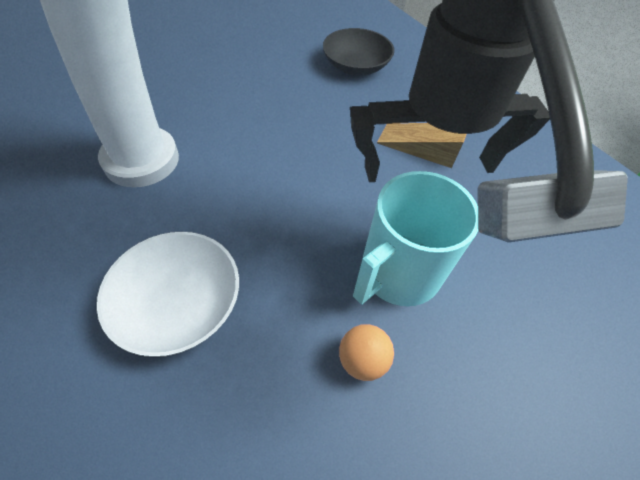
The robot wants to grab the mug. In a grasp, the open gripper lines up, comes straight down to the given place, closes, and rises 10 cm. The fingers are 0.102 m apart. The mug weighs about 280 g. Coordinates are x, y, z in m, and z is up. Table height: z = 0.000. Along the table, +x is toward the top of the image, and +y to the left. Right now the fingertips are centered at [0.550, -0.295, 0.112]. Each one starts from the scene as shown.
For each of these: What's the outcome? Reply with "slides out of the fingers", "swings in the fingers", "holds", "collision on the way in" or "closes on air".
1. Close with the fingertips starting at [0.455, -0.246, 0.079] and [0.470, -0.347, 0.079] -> collision on the way in
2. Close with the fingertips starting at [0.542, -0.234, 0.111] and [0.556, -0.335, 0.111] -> closes on air
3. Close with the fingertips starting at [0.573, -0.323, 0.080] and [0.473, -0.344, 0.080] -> slides out of the fingers
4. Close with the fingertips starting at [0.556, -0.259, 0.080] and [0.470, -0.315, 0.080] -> holds
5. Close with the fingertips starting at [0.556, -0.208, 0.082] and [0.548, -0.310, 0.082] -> collision on the way in
